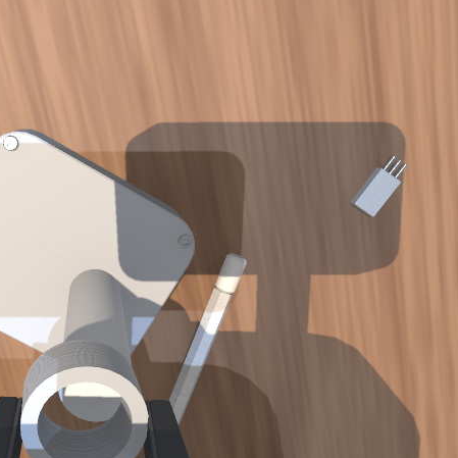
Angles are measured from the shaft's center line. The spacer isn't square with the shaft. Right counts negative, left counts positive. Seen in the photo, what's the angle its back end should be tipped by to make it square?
4.6°
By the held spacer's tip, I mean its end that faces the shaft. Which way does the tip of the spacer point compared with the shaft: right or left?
Left
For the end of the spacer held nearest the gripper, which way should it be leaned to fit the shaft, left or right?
left
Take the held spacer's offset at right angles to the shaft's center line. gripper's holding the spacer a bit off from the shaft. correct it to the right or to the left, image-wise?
to the right
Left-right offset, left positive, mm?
3 mm
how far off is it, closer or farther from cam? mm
closer, 1 mm
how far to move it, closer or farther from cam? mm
farther, 1 mm
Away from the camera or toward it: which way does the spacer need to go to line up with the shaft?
away
